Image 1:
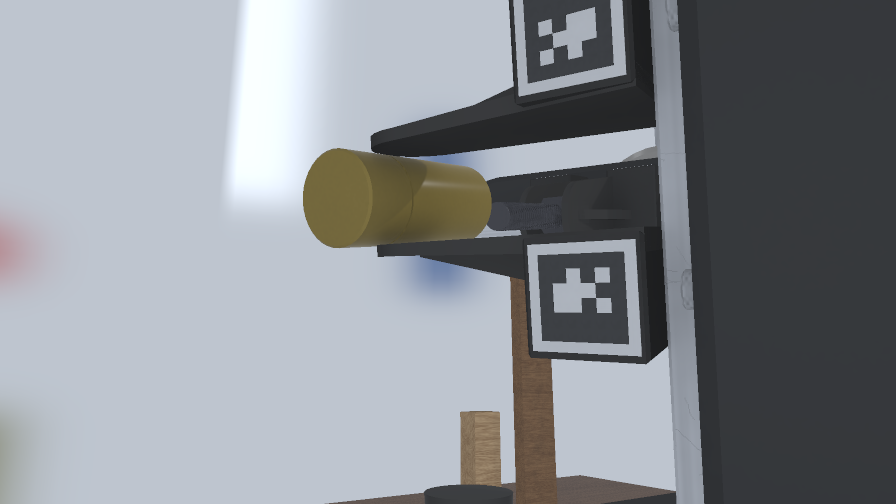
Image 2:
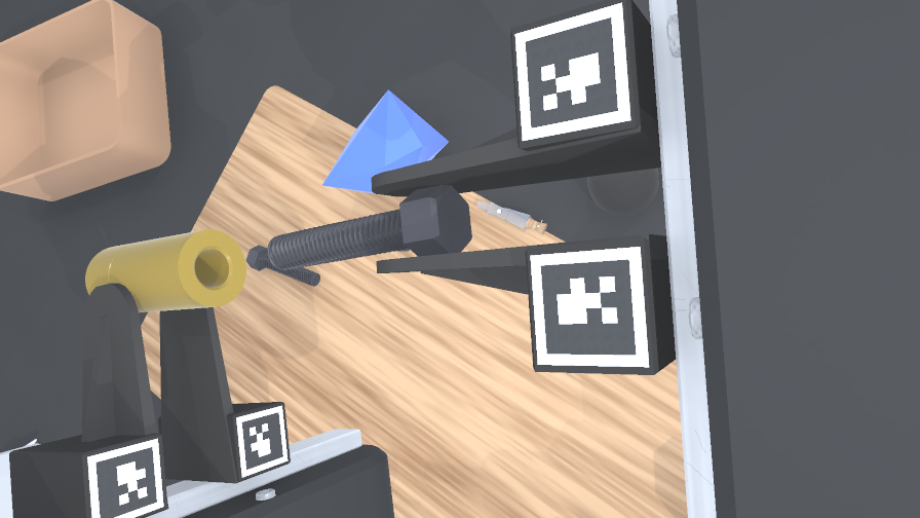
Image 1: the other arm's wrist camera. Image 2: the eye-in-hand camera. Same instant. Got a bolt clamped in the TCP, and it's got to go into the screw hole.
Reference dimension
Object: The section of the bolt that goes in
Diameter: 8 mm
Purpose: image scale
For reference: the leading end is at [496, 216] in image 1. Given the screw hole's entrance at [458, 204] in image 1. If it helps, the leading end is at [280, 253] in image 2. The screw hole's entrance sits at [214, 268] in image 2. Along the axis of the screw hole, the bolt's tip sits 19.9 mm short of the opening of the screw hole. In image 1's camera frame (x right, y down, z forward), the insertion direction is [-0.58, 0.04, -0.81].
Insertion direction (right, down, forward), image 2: [-0.85, 0.09, 0.52]
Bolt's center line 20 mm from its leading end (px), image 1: [529, 216]
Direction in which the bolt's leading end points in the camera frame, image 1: [-0.55, 0.05, -0.83]
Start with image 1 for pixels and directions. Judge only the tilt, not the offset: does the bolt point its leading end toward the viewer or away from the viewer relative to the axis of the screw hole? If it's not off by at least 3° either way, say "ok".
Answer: ok
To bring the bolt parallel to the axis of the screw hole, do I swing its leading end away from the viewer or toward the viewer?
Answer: Away
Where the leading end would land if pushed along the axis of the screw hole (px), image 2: [223, 260]
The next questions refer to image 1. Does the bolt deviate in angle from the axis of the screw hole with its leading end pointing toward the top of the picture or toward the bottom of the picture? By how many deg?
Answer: 1° down
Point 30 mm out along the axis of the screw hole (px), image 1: [519, 207]
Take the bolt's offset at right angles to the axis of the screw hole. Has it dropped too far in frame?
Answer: Yes
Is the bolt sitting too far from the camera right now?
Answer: Yes
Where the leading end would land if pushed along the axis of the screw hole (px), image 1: [453, 215]
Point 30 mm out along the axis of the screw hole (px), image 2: [304, 256]
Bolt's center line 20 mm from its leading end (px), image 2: [347, 240]
